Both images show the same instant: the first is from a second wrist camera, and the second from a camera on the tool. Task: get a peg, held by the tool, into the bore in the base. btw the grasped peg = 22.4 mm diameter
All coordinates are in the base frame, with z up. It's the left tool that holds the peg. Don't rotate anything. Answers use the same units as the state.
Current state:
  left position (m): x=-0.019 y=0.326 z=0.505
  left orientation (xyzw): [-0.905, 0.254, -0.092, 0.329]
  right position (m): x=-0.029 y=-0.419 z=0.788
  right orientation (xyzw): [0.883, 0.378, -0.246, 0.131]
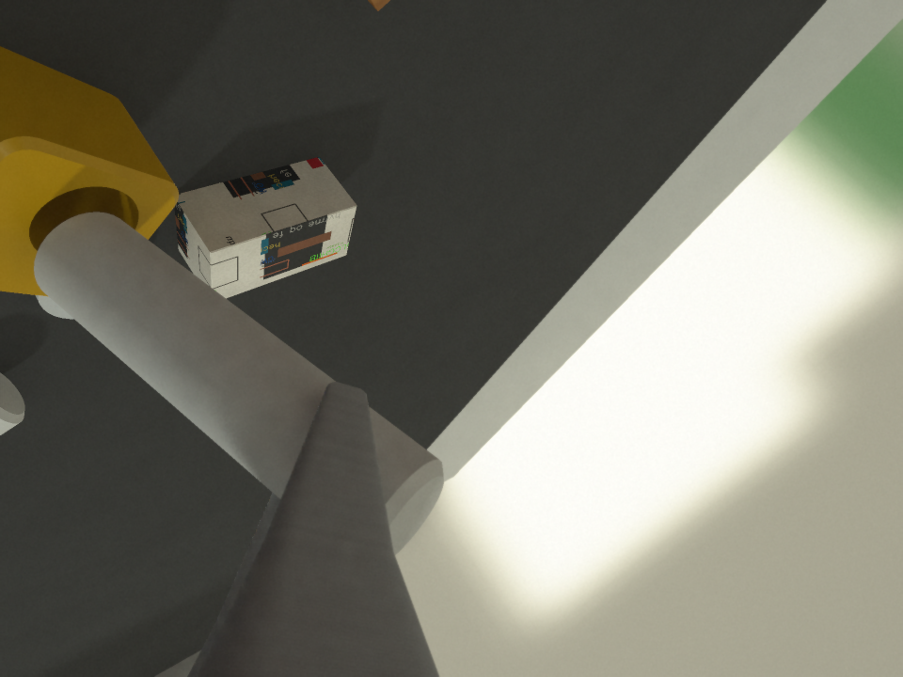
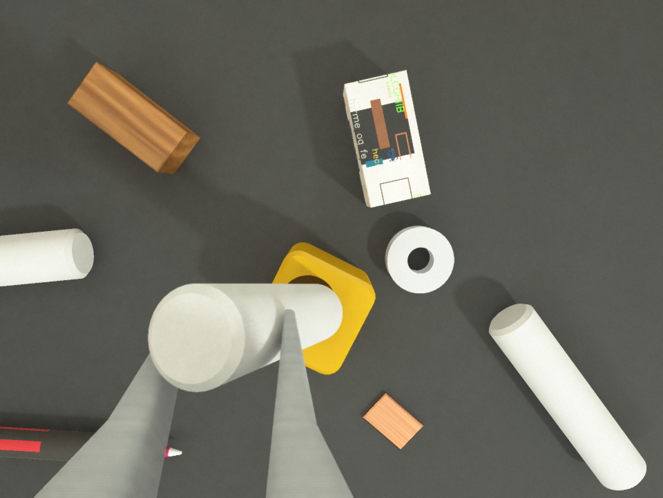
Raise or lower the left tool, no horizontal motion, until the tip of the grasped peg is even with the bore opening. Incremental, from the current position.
x=0.000 y=0.000 z=-0.005
